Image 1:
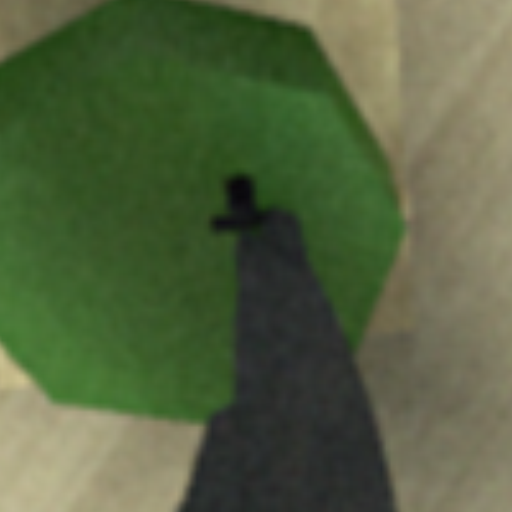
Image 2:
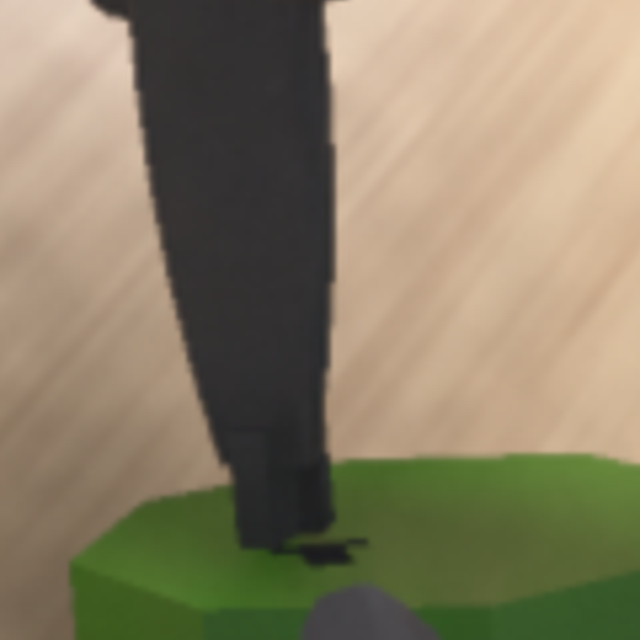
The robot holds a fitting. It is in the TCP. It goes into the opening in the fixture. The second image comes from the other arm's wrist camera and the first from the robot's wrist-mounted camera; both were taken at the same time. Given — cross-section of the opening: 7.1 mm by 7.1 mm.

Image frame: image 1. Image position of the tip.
(272, 230)

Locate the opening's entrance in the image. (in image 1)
(241, 203)

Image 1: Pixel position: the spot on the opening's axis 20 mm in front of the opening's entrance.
(258, 320)

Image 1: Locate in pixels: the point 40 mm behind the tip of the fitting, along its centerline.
(321, 495)

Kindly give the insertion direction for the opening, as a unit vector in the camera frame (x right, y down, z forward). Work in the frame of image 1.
[-0.14, -0.67, 0.73]

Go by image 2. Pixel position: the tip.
(275, 538)

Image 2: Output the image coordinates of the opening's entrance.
(324, 554)

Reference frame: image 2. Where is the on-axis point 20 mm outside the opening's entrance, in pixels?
(300, 272)

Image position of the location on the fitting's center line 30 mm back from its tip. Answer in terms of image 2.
(235, 121)

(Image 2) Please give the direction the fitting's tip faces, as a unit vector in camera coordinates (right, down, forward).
[0.10, 0.99, 0.11]

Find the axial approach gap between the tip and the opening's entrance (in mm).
0.7 mm

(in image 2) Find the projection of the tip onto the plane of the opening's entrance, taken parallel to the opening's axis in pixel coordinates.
(276, 547)

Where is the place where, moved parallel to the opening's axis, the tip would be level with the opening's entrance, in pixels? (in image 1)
(272, 226)

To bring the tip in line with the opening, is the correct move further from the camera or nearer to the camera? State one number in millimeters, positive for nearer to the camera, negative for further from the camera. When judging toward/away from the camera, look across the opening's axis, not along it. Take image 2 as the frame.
3.1

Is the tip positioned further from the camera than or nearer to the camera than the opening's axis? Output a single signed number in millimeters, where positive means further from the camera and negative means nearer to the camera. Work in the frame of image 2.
3.1

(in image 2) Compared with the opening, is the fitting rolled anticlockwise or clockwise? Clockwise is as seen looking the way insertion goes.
clockwise

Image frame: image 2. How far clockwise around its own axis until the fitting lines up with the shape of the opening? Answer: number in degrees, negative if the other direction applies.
-34
